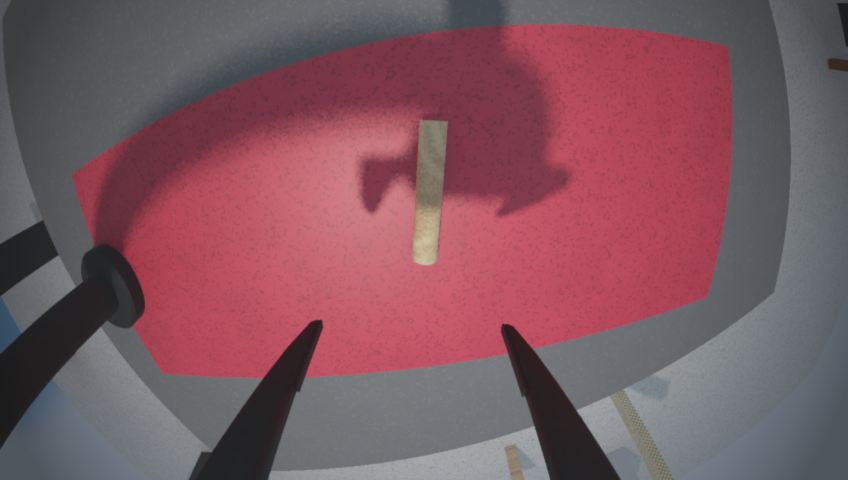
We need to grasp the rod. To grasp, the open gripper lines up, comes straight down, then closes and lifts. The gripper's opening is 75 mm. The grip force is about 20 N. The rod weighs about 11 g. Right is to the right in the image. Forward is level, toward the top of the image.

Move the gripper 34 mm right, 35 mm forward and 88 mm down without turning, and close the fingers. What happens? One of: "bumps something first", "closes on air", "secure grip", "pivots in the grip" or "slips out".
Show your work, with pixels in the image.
Open fingertips: (407, 188) and (526, 193)
Their height above the table: 6 mm
Way in: clear.
The fingers overlap it by 10 mm from their tips.
Width at the pads: 16 mm
Once gripped, the pads press on it head-on.
Weight: about 11 g
Center of mass: (428, 193), 2 mm horizontally from the middle of where it's gripped
The pads can hold that.
Answer: secure grip
